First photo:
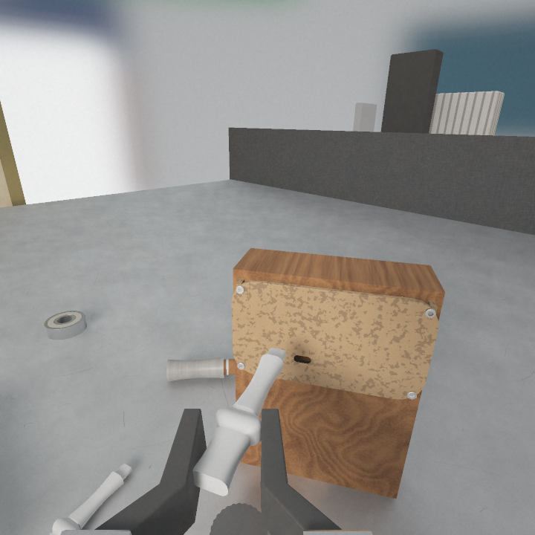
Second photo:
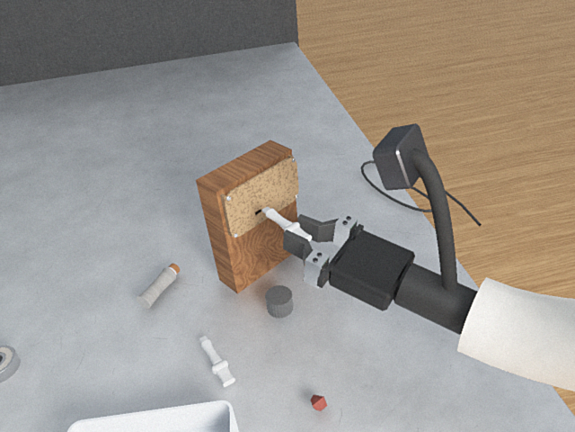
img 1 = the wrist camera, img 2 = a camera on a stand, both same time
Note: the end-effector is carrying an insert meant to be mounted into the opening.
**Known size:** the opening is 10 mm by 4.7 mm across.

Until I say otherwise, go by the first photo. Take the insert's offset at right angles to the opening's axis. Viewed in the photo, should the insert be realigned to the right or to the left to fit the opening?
Right
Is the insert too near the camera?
Yes
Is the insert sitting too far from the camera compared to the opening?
No
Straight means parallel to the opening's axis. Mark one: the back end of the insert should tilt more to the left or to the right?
right
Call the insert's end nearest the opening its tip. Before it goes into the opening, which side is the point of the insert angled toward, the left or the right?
It's angled toward the right.
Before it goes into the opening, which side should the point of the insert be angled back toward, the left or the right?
It should be angled back toward the left.
